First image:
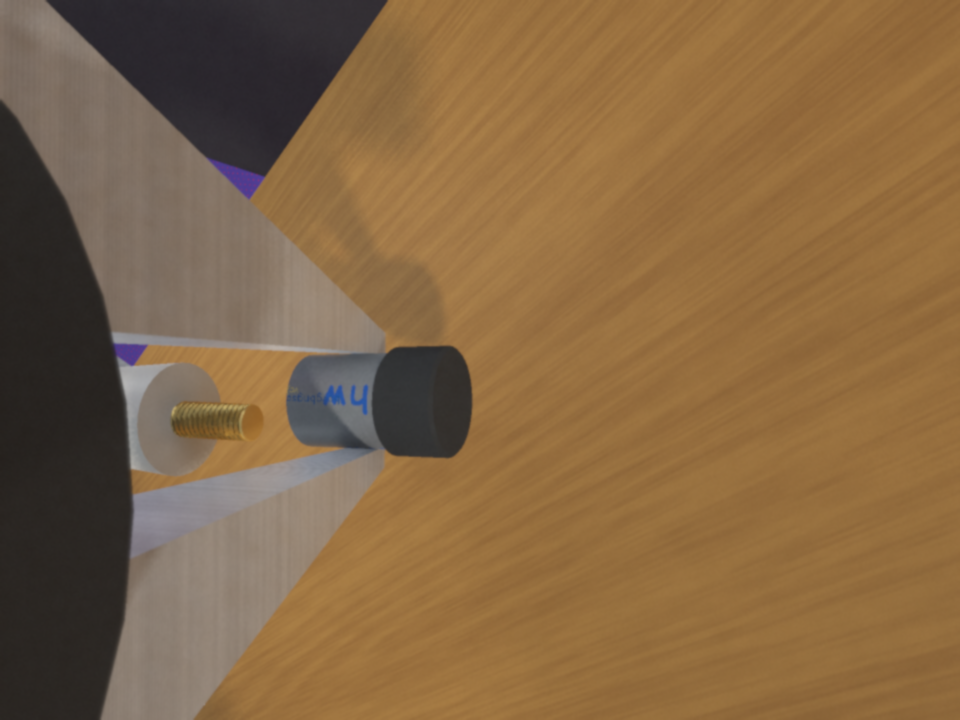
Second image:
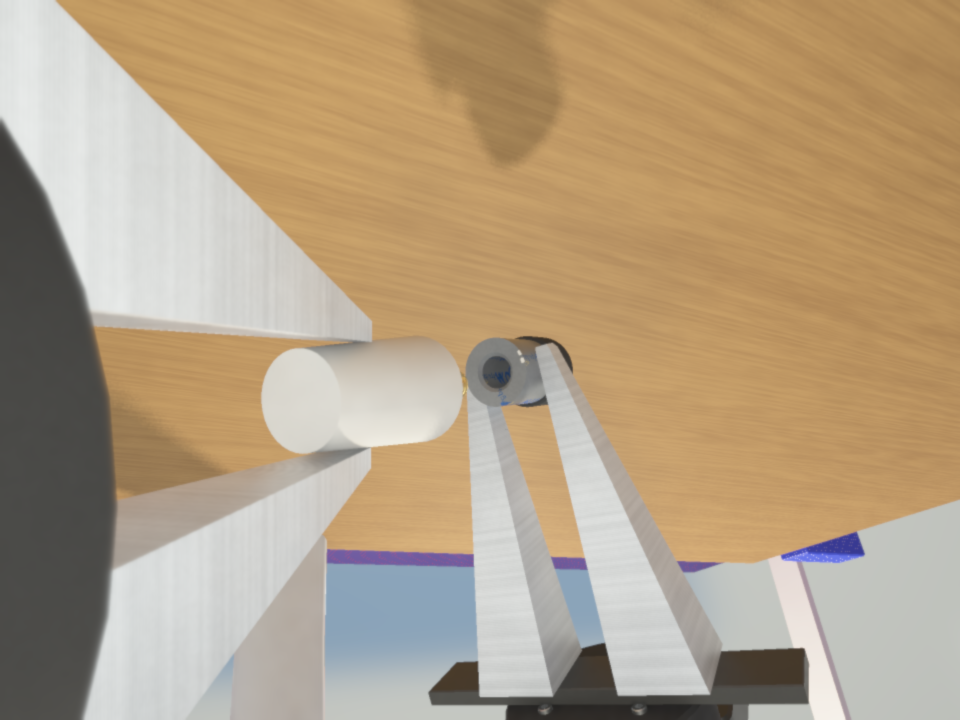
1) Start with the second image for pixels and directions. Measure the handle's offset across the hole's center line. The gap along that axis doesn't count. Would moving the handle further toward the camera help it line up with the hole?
Yes
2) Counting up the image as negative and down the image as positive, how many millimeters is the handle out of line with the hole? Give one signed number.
+4 mm
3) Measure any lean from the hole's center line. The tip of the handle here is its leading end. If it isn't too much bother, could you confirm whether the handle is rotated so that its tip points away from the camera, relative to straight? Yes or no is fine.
Yes
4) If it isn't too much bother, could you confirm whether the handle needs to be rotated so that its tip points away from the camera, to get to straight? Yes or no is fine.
No
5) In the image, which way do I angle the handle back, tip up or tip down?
Tip down
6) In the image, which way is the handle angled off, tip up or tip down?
Tip up
